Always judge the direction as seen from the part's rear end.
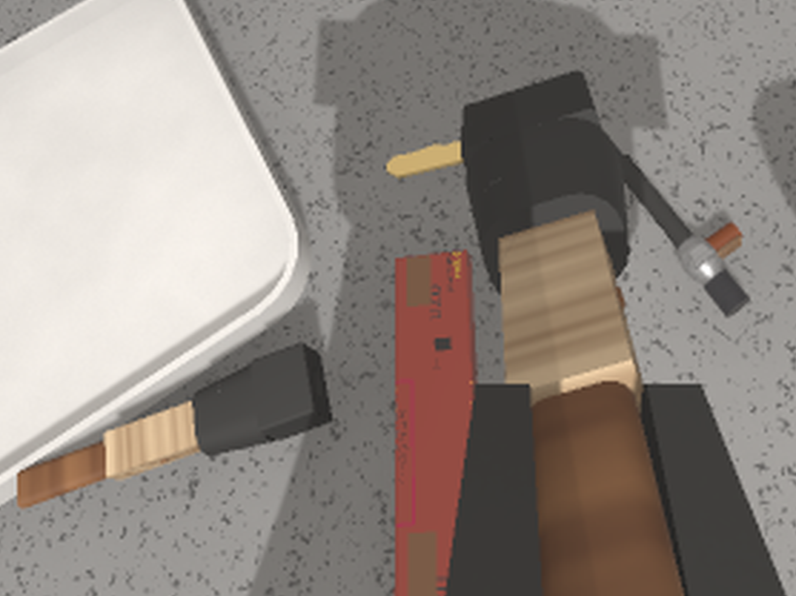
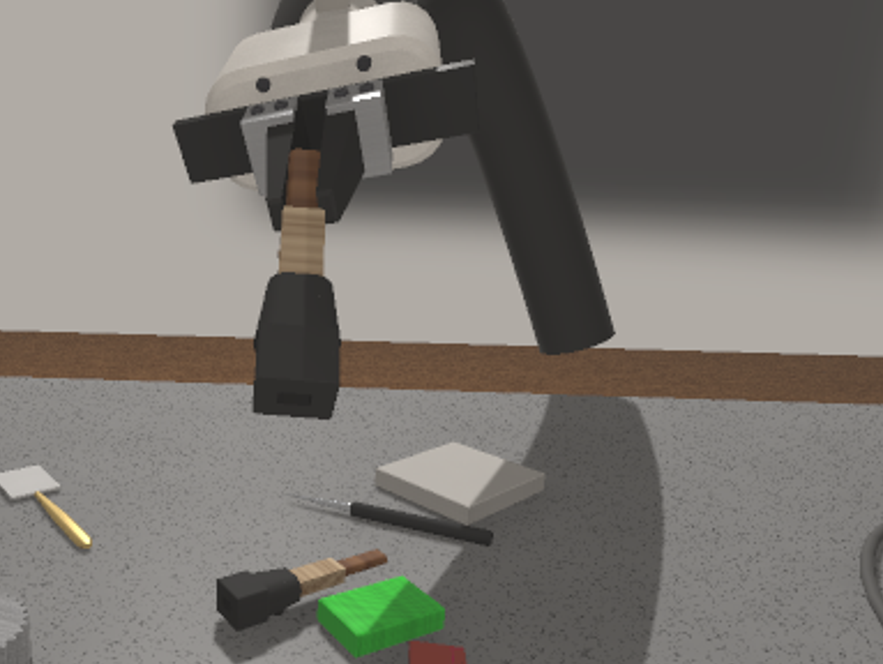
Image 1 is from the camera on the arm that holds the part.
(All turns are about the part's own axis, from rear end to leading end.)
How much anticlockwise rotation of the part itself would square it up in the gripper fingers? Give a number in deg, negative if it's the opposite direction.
-19
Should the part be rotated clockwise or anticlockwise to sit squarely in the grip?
clockwise
